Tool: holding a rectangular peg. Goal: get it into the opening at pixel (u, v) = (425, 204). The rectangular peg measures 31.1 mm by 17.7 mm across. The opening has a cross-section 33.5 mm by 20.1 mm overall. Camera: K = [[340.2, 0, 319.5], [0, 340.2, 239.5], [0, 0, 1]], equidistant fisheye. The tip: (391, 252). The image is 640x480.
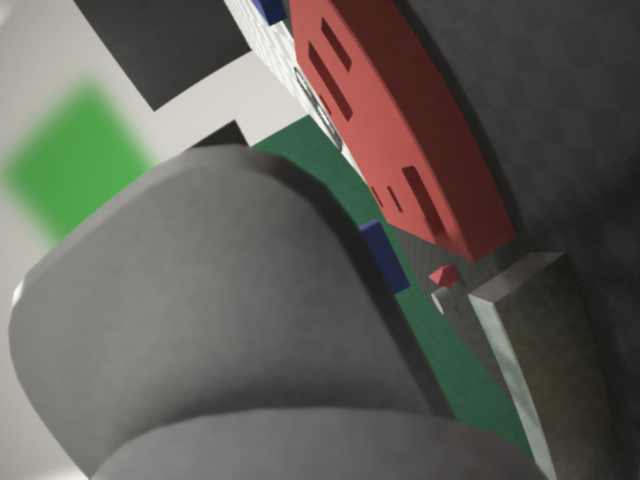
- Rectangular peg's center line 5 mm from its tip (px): (381, 257)
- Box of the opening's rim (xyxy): [400, 165, 452, 243]
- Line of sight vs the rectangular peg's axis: 82.1°
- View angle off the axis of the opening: 74.4°
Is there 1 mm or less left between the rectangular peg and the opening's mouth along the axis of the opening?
No
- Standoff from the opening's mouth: 20 mm
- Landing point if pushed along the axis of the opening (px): (429, 230)
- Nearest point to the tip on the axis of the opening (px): (383, 228)
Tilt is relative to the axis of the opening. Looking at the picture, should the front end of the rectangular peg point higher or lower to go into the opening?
higher
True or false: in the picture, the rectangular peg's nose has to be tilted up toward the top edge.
True
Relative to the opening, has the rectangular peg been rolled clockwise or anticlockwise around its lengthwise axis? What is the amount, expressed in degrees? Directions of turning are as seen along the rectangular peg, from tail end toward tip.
Anticlockwise, 2.9°
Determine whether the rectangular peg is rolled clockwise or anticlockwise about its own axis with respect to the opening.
Anticlockwise
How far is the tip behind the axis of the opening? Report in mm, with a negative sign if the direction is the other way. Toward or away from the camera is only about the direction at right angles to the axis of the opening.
16
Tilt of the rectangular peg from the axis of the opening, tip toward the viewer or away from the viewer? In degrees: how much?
Away, 1.3°
